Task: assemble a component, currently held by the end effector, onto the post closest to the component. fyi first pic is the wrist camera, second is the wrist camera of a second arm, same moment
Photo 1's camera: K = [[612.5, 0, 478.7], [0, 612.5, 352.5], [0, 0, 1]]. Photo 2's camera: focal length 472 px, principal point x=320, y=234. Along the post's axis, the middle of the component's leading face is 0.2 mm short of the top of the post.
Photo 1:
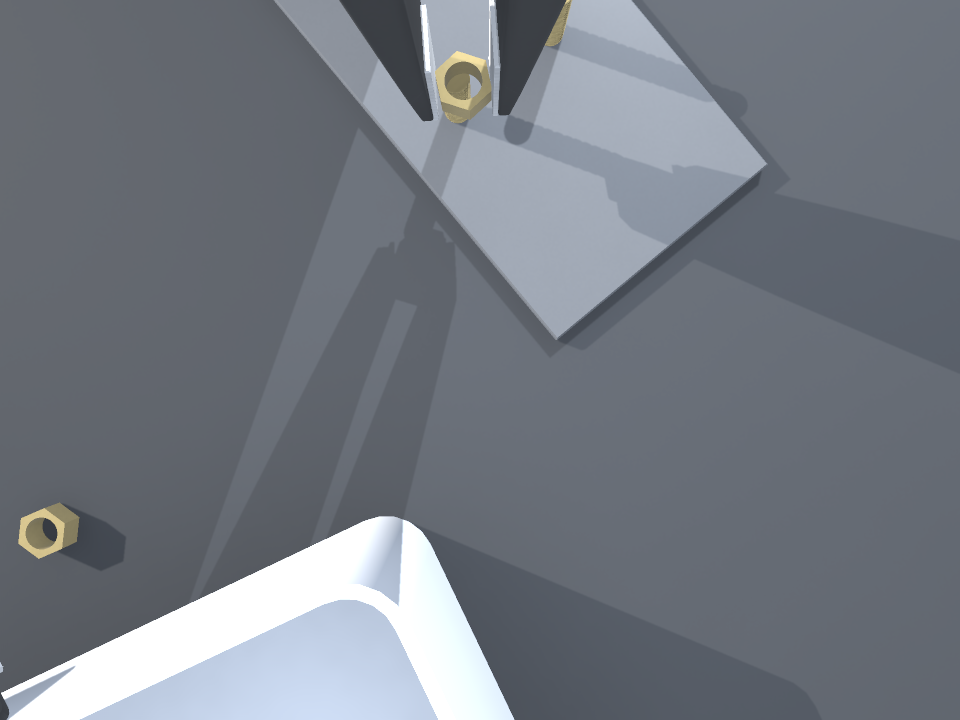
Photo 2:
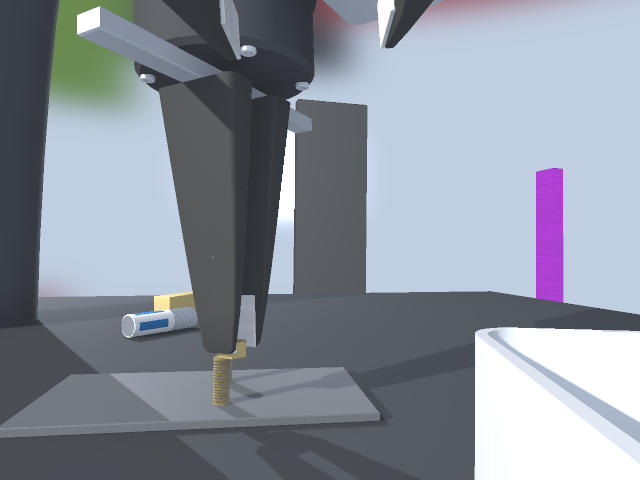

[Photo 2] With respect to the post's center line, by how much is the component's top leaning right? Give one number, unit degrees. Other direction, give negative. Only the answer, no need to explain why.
1
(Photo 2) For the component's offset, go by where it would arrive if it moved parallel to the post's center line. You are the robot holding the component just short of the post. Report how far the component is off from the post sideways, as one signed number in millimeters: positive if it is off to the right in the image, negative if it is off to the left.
+3.3 mm
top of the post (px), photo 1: x=454, y=78
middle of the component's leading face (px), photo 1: x=464, y=92
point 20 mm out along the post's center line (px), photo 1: x=448, y=22
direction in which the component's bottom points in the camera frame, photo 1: [0.00, -0.02, 1.00]
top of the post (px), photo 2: x=221, y=356
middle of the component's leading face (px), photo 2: x=231, y=356
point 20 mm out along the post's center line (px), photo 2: x=222, y=298
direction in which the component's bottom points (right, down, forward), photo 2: [-0.03, 1.00, -0.02]
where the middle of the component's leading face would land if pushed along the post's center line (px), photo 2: x=231, y=356
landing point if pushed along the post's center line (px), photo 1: x=464, y=92
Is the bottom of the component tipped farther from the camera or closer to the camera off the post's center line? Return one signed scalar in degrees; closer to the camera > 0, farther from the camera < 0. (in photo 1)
-1
